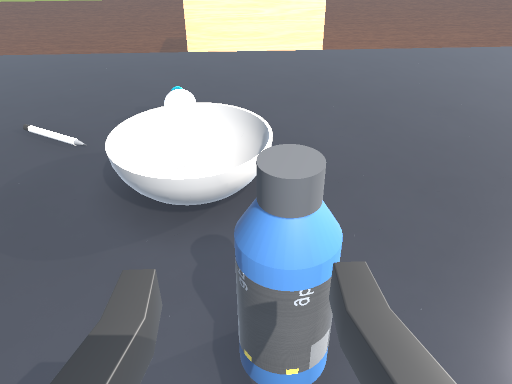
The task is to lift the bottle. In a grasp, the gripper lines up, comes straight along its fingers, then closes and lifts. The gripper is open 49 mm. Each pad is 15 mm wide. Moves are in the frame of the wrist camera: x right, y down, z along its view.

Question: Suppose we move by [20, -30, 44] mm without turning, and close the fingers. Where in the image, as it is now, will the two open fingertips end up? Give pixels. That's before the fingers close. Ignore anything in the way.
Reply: [237, 183] and [363, 179]

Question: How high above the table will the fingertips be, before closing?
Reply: 119 mm

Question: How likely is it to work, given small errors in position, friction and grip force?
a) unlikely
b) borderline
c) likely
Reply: a

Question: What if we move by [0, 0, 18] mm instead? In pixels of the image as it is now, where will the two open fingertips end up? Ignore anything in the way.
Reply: [171, 275] and [321, 270]

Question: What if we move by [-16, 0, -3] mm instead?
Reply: [99, 290] and [276, 284]

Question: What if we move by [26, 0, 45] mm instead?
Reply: [251, 262] and [377, 258]
